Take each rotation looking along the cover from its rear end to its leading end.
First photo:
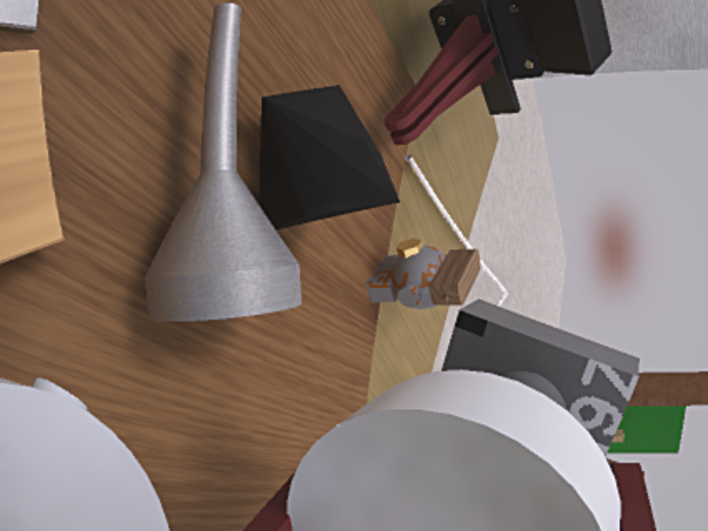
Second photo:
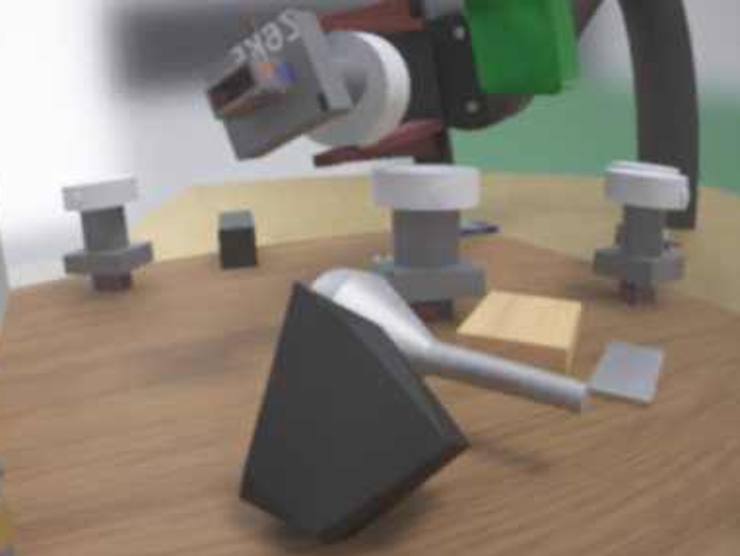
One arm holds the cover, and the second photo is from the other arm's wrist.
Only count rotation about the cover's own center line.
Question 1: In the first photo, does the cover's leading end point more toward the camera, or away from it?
away

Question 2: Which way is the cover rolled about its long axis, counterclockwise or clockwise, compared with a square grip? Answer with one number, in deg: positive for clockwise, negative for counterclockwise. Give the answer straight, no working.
17
